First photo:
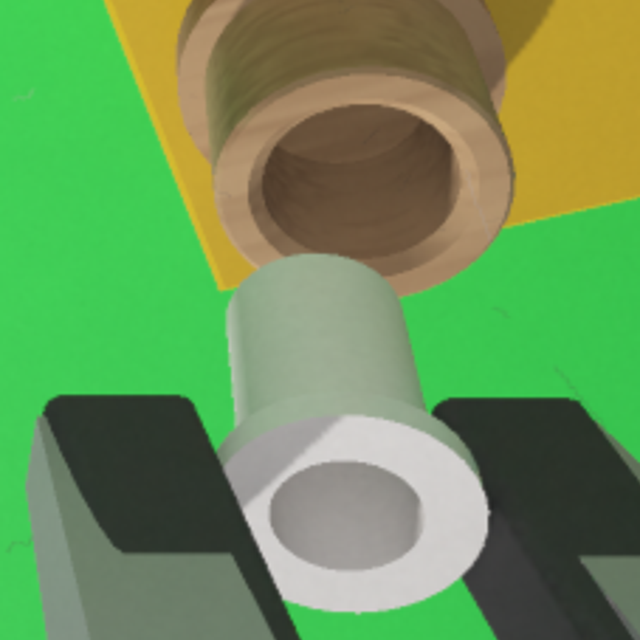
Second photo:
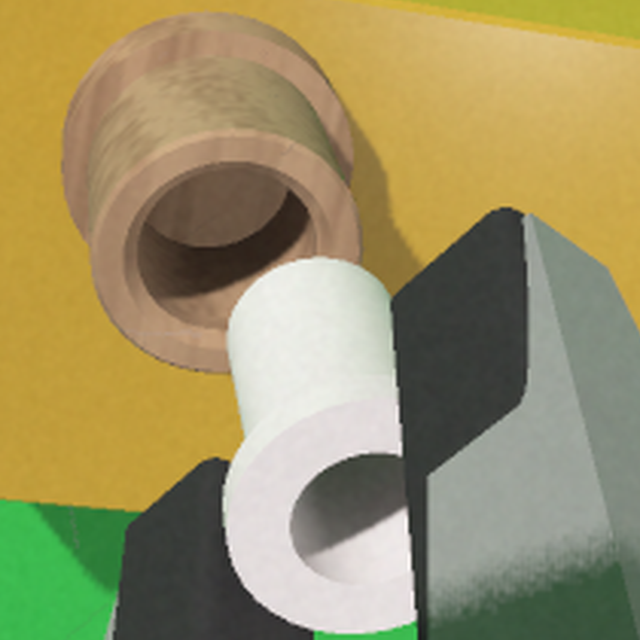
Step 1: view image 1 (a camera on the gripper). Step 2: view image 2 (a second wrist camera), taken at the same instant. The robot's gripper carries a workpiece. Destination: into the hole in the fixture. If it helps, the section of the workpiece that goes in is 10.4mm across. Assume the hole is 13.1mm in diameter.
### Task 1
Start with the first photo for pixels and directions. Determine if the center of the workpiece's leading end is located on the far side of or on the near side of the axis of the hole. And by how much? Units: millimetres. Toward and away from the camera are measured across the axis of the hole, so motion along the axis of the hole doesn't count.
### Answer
near side, 2.0 mm

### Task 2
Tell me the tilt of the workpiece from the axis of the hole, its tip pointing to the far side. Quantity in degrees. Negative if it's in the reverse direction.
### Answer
0
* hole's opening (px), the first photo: [361, 191]
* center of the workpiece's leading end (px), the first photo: [314, 321]
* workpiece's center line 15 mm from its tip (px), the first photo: [340, 484]
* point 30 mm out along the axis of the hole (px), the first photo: [426, 480]
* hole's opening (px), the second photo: [229, 257]
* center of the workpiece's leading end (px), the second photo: [313, 334]
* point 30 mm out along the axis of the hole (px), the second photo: [288, 525]
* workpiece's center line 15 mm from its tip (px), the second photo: [359, 488]
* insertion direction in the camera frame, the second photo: [-0.13, -0.38, 0.92]
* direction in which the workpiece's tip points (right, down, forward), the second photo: [-0.13, -0.38, 0.92]
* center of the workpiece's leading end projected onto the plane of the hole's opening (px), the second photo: [275, 210]
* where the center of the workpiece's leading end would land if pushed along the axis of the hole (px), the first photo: [290, 177]
